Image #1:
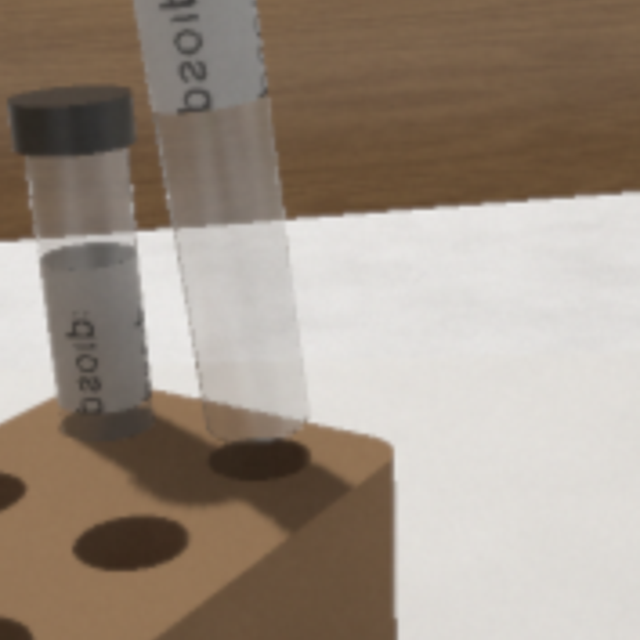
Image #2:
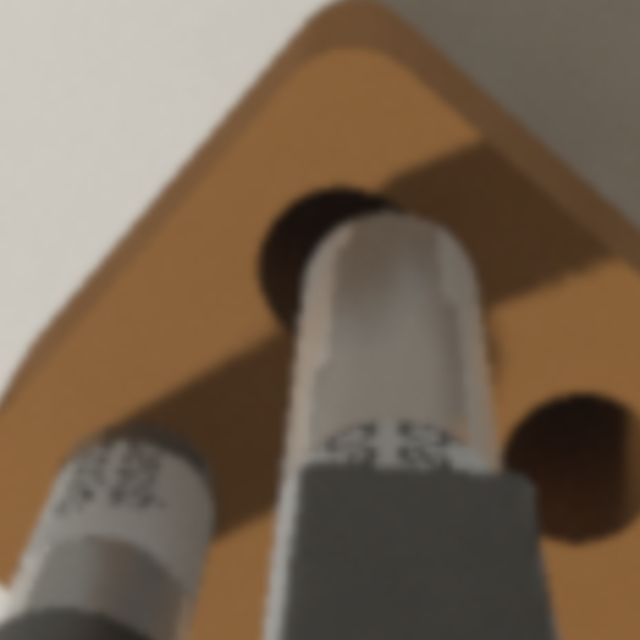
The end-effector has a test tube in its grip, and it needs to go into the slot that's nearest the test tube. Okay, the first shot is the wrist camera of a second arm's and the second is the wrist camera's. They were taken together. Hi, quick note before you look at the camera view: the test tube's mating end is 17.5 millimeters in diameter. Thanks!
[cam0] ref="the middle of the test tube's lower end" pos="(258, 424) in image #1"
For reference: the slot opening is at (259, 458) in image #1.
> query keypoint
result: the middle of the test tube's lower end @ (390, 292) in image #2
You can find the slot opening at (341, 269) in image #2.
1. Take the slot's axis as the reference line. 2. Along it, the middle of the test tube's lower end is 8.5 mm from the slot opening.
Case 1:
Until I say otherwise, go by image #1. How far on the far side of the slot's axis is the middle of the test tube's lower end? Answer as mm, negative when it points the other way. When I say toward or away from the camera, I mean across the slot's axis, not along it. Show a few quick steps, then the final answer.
Image #1: tip at (258, 424), slot at (259, 458)
Image #2: tip at (390, 292), slot at (341, 269)
Let g be the gap along the axis, d the offset away from image #1's camera, and s the offset to the right in image #1
s ≈ 0.2 mm
In image #1 it looks 5.6 mm out along the axis: 0.91 g + 0.42 d = 5.6
In image #2 it looks 5.1 mm across the axis (right is positive): -1.0 d + 0.03 s = 5.1
Solving: g = 8.5 mm, d = -5.1 mm
=> -5.1
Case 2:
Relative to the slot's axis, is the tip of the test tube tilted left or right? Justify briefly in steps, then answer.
Tip at (258, 424)
50 mm back along its center line: (213, 122)
If it were straight, that would be at (239, 120)
The difference has a component of 26.7 px left
At about 6.63 px/mm, that's 26.7 / 6.63 = 4.0 mm
Its rear end leans asin(4.0 / 50) = 5° that way, so its tip points right
=> Right
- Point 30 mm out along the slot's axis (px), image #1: (249, 292)
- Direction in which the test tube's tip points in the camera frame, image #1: [0.13, 0.89, 0.43]
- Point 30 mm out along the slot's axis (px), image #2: (338, 350)
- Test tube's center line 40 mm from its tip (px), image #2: (392, 454)
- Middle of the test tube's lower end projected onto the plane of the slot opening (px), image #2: (389, 271)
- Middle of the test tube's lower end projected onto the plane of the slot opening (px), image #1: (261, 470)
